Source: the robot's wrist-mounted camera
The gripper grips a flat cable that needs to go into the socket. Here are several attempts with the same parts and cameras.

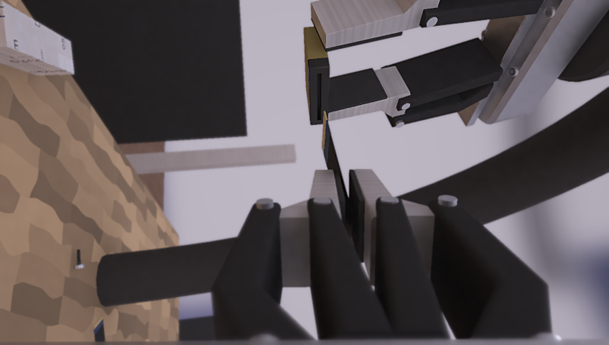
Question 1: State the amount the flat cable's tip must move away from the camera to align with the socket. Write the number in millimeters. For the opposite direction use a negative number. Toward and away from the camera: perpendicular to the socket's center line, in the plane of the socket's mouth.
0
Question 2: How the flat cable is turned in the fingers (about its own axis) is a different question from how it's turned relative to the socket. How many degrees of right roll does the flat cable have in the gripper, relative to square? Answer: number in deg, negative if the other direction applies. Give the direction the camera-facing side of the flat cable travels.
+1
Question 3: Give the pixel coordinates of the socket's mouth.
(319, 99)
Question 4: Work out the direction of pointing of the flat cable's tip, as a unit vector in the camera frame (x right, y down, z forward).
[-0.21, -0.89, 0.40]

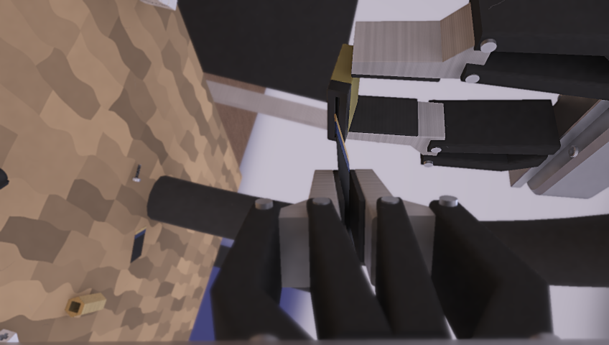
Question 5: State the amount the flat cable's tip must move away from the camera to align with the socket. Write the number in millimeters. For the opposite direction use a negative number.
-4
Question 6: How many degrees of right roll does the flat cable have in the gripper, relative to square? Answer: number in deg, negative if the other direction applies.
-14
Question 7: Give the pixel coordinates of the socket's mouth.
(336, 119)
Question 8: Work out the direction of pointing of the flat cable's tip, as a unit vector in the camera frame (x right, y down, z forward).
[0.00, -0.82, 0.58]
